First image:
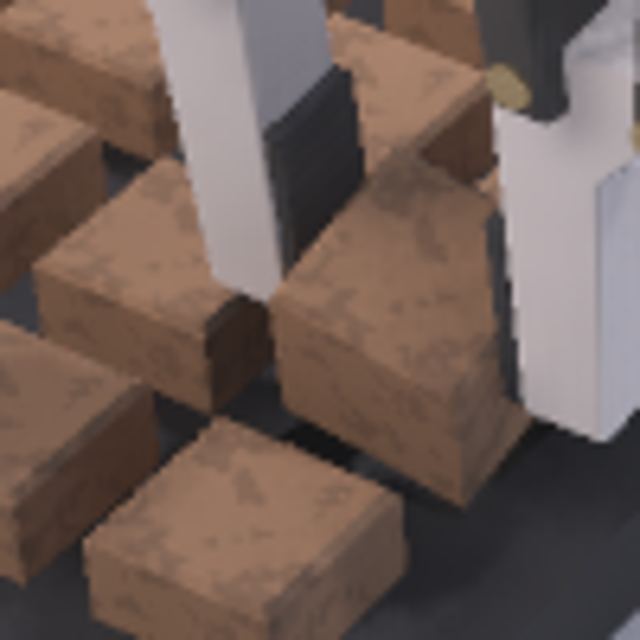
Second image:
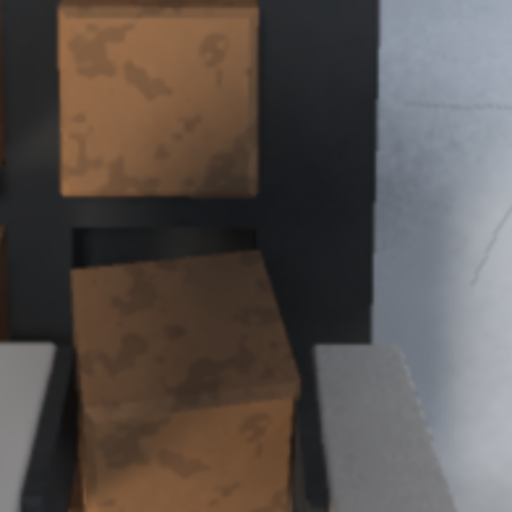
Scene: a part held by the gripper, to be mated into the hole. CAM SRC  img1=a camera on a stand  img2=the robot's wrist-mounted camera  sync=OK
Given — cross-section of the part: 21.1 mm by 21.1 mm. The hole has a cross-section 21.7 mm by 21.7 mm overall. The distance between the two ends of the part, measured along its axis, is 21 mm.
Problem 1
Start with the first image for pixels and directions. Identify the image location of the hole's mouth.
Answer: [430, 421]
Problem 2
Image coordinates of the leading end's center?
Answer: [435, 384]
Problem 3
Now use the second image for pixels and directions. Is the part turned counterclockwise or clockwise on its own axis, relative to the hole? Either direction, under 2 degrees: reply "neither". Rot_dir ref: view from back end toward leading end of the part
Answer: neither
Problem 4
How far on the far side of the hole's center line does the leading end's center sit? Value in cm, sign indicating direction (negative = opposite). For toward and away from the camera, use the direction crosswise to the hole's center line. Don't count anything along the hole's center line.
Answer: -0.1
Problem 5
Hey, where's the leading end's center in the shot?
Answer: [165, 326]
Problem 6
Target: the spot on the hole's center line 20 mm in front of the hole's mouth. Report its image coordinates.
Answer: [154, 414]
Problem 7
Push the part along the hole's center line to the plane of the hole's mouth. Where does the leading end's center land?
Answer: [166, 307]
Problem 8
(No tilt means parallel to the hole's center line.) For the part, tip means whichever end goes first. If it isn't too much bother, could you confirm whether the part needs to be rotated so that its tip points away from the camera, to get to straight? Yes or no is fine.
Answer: Yes
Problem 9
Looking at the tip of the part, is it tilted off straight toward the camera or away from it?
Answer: Toward
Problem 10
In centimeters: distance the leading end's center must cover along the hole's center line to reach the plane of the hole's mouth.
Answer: 0.4 cm
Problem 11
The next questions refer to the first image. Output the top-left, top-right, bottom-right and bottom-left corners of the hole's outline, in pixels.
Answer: [275, 443], [404, 324], [583, 399], [457, 522]
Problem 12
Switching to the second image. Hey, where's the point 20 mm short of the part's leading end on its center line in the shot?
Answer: [192, 474]
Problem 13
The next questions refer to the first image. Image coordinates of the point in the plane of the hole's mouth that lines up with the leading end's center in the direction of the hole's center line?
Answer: [437, 418]
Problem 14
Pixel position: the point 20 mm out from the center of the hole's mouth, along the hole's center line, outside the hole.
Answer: [419, 261]
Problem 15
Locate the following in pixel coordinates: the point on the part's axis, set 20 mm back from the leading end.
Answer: [425, 272]
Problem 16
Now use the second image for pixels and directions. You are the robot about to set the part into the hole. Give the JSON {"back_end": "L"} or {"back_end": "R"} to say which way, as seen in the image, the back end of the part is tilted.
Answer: {"back_end": "R"}
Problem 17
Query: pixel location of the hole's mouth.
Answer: [164, 313]
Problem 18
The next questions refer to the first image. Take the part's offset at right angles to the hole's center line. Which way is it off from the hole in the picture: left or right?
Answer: Right
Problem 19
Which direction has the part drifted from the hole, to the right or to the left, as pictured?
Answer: It has drifted to the right.
